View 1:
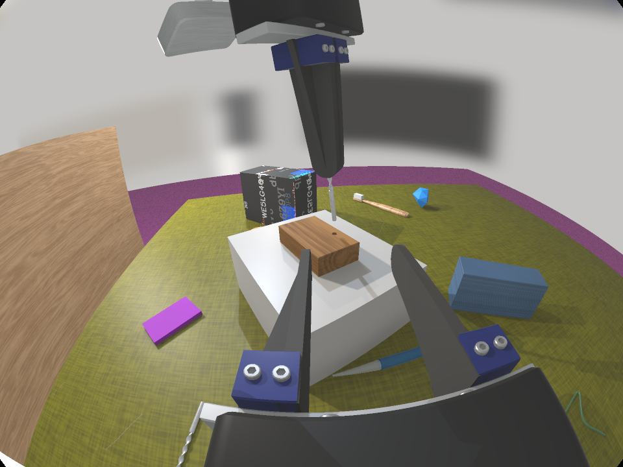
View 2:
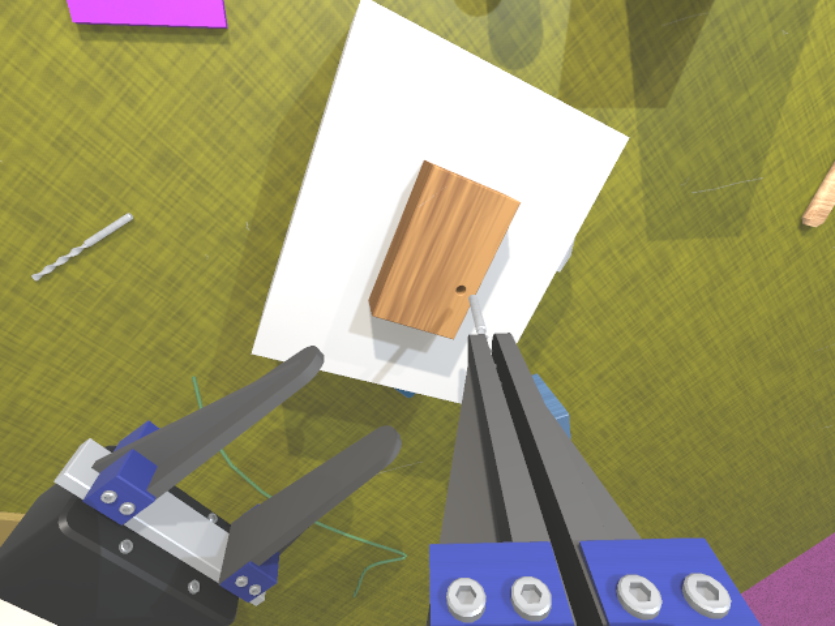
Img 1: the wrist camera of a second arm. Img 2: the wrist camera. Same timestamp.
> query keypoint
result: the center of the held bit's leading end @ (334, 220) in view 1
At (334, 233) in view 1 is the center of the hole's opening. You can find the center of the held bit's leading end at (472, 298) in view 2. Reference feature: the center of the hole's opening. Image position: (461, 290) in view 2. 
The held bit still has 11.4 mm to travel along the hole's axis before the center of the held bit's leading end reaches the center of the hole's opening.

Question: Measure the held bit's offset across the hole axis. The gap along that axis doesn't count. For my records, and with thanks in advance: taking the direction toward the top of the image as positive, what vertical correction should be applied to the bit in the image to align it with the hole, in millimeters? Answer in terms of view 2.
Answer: -1.3 mm
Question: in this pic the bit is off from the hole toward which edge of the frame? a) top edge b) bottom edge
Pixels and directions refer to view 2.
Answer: a
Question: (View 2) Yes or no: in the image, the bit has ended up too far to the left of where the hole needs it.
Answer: No
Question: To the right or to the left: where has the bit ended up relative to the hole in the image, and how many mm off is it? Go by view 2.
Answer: To the right, 1.5 mm
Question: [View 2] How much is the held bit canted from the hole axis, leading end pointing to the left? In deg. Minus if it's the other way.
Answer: -12
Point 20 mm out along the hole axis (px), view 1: (335, 211)
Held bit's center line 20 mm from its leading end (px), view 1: (332, 199)
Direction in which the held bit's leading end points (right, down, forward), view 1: [0.15, 0.79, 0.59]
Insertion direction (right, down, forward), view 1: [0.03, 0.89, 0.46]
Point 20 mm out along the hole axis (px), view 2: (475, 310)
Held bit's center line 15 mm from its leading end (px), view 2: (477, 314)
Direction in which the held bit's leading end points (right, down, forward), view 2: [0.02, -0.43, 0.90]
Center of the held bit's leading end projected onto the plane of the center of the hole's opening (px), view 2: (464, 287)
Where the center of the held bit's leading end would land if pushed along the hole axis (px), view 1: (334, 232)
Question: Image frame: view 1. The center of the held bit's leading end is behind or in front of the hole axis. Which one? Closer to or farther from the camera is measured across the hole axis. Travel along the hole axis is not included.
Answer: Behind
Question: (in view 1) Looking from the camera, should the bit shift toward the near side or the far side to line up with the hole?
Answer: Near side
